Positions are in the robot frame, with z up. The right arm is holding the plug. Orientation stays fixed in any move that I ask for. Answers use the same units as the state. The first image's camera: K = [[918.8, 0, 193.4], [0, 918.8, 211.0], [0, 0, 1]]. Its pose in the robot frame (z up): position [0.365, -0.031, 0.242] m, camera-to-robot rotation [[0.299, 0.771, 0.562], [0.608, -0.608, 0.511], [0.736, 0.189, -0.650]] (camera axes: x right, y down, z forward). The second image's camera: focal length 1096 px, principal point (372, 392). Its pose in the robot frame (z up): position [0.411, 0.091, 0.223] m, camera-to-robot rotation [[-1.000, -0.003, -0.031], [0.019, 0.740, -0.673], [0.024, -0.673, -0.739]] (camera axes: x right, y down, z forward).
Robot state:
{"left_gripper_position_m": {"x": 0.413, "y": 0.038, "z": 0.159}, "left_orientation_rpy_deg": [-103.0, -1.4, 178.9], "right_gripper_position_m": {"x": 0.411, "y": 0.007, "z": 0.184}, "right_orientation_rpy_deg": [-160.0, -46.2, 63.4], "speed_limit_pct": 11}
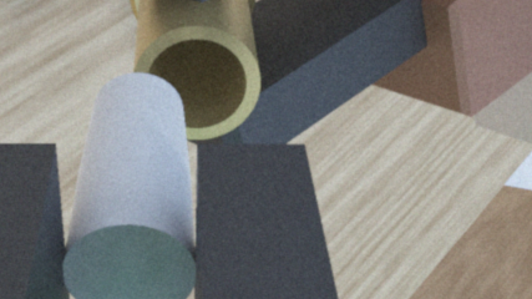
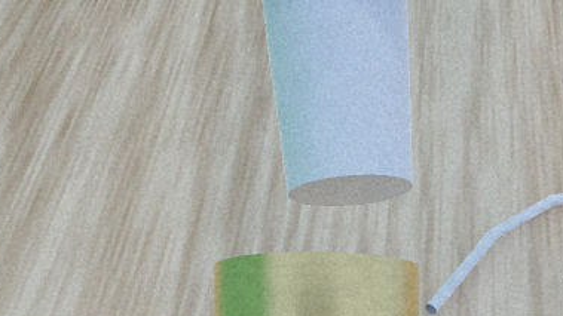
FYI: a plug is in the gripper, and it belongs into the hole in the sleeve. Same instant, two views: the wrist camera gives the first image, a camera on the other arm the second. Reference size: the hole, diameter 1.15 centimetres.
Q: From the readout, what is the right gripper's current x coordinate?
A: 0.411

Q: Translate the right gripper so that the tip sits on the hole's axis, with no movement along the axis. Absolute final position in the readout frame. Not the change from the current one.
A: {"x": 0.413, "y": 0.011, "z": 0.189}

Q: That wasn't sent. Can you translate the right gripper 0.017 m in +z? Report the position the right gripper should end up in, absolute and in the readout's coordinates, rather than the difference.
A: {"x": 0.411, "y": 0.007, "z": 0.201}
